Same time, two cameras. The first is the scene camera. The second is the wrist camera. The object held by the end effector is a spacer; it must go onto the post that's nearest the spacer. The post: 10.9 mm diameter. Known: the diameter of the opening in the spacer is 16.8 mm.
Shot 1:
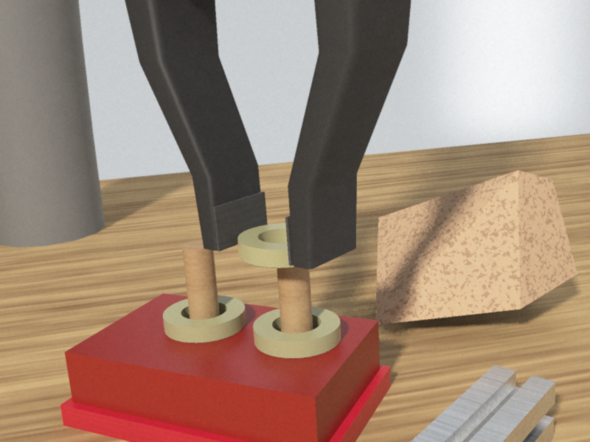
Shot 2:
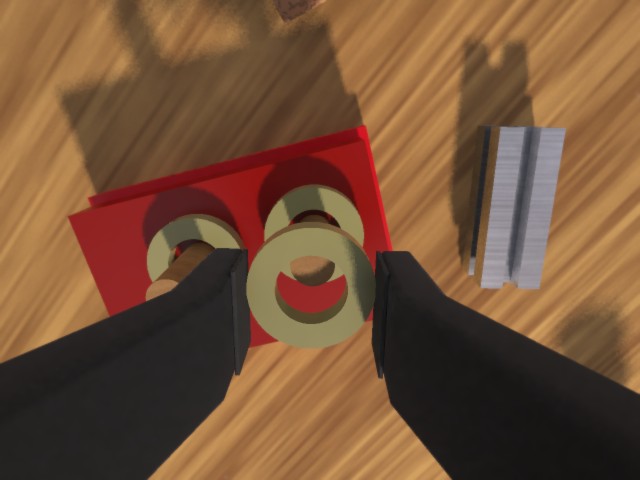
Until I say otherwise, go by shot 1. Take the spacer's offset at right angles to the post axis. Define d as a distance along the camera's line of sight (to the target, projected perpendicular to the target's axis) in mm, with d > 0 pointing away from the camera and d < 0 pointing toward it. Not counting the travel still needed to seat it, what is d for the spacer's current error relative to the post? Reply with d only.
-2.6

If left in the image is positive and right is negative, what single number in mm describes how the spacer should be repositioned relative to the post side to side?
-2.6 mm

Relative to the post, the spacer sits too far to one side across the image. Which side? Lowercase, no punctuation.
left
